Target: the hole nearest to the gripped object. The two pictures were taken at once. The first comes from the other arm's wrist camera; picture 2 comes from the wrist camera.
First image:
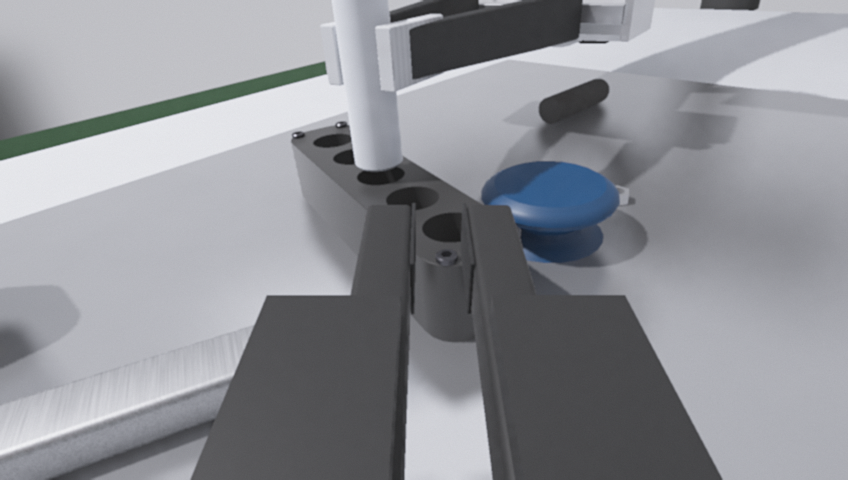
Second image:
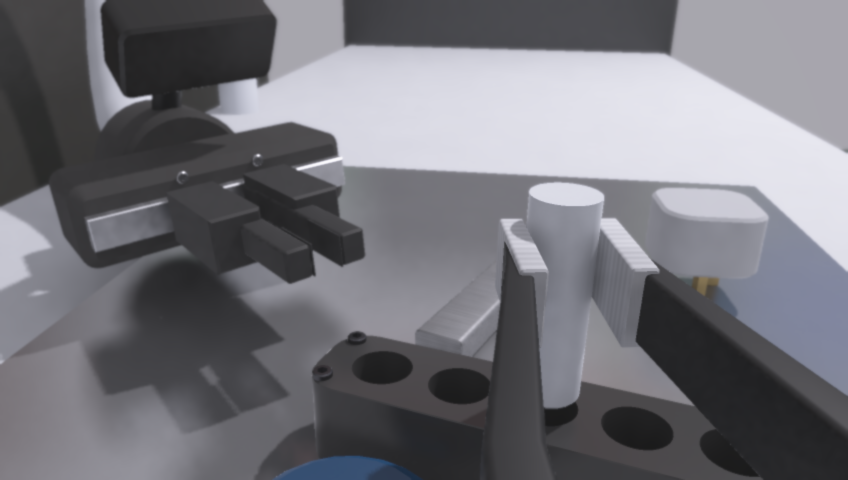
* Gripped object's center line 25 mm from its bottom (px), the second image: (554, 312)
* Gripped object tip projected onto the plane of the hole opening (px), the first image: (381, 174)
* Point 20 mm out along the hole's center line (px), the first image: (374, 125)
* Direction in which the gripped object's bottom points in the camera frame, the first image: [0.07, 0.86, 0.51]
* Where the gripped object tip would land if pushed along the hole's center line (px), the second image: (544, 405)
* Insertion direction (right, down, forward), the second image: [-0.01, 0.93, 0.37]
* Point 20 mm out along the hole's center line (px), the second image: (550, 344)
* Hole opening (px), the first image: (380, 175)
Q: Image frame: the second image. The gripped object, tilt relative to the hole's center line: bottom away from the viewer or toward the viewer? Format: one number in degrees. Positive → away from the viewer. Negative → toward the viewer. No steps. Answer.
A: 1
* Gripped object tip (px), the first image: (379, 163)
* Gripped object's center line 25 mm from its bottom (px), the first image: (371, 98)
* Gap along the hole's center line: 5.0 mm
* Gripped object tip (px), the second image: (545, 390)
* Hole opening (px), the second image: (544, 405)
